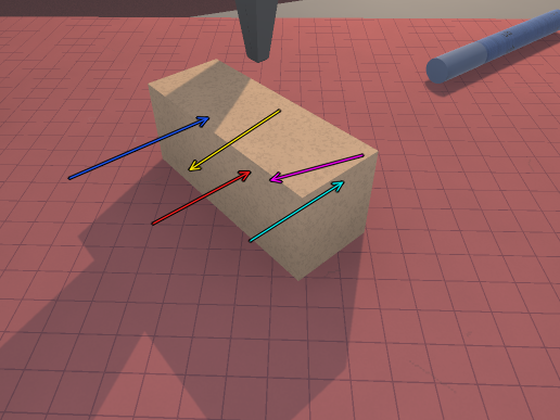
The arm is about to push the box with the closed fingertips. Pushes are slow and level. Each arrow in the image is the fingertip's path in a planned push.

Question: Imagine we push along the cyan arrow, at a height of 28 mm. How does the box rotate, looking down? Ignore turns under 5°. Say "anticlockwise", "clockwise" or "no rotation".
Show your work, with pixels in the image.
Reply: The push goes from [250, 240] to [342, 182].
In the image, it goes mostly right.
The center of mass is at [252, 155]. Projected to the push's height, it's at [251, 141].
The push's line passes below the center of mass.
Pushing right, below the center of mass, turns it counterclockwise.
Answer: anticlockwise
